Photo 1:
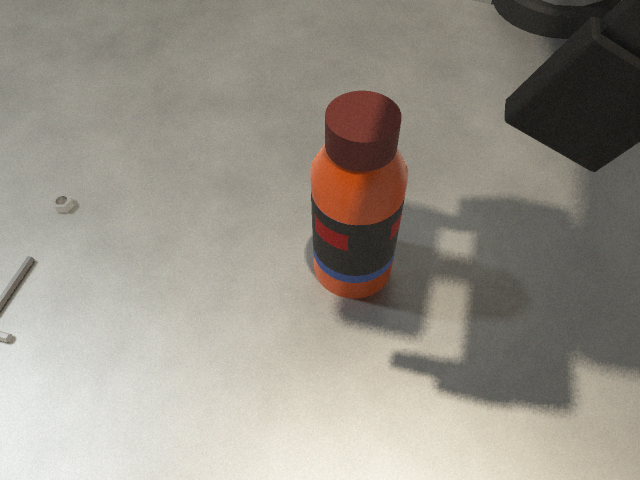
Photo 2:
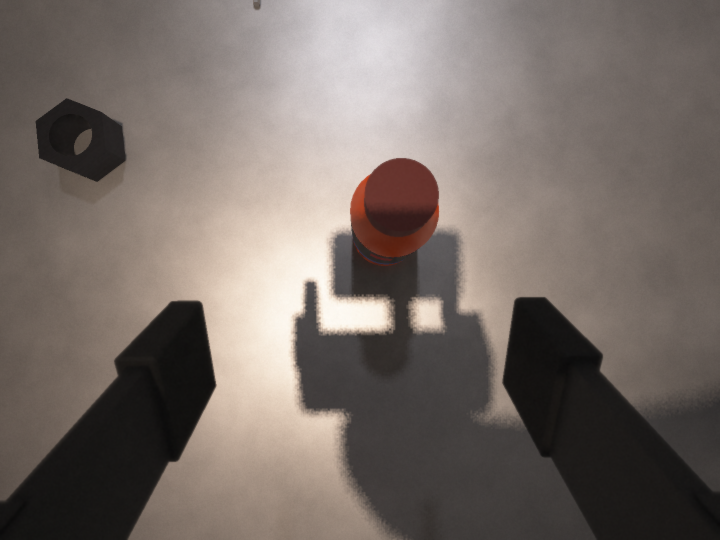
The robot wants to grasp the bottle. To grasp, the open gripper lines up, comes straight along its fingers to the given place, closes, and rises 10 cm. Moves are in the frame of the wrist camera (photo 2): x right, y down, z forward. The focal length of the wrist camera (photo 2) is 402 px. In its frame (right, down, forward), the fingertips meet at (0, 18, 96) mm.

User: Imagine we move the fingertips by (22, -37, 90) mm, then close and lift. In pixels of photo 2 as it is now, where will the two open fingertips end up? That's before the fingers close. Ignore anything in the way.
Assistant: (330, 229) and (483, 228)

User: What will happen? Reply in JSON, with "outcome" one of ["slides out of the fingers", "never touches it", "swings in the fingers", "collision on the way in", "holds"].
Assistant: {"outcome": "holds"}
